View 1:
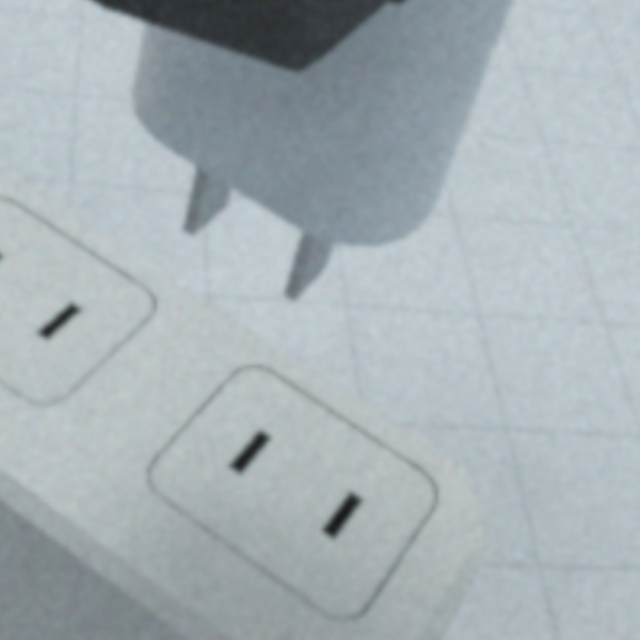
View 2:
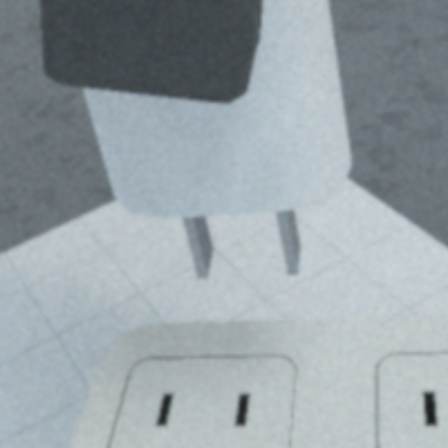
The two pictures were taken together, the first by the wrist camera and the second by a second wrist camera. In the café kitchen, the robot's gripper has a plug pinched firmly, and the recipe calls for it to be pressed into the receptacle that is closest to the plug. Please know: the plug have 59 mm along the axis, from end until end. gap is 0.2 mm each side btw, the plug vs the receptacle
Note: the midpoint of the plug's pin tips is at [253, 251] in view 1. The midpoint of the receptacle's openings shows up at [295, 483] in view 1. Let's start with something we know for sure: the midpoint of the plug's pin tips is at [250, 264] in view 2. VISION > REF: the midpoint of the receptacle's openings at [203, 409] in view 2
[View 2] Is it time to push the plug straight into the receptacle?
Not yet. Shift the plug 12 mm to the left and 4 mm away from the viewer. Then guide it straight in.

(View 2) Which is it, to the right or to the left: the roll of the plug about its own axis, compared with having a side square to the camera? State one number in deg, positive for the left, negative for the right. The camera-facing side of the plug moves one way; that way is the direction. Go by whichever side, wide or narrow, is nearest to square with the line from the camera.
14
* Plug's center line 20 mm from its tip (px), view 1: [293, 107]
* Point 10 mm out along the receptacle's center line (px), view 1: [314, 429]
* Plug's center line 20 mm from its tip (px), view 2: [224, 146]
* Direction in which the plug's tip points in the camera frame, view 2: [0.21, 0.86, 0.46]
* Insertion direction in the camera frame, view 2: [0.21, 0.86, 0.46]
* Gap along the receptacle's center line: 29 mm
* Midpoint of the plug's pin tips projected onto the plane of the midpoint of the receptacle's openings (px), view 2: [281, 409]
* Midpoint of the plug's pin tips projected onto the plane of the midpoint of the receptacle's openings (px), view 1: [207, 422]

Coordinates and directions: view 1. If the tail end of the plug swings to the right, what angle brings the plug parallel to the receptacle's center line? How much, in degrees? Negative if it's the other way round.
0
